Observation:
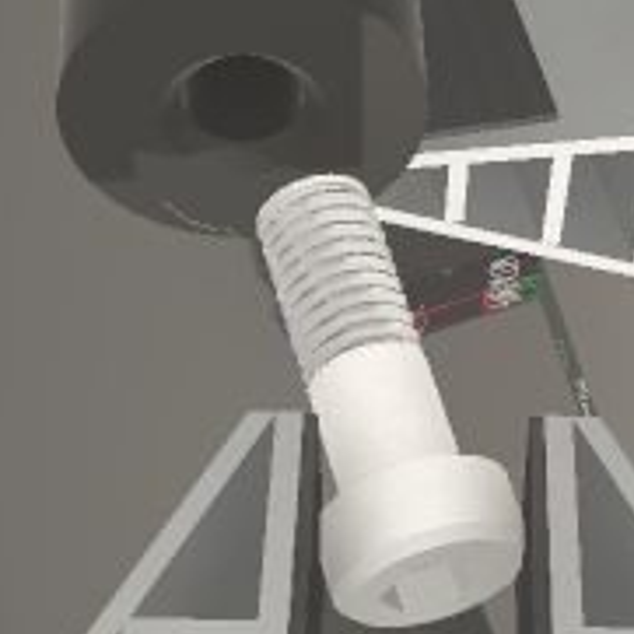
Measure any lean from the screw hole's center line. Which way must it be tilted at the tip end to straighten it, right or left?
right
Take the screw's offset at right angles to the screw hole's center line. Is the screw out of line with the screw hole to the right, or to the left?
right
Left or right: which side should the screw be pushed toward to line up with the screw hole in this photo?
left
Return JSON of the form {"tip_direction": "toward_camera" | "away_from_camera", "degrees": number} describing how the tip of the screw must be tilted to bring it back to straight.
{"tip_direction": "away_from_camera", "degrees": 6.4}
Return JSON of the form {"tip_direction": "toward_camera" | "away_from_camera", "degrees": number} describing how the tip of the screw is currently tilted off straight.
{"tip_direction": "toward_camera", "degrees": 6.4}
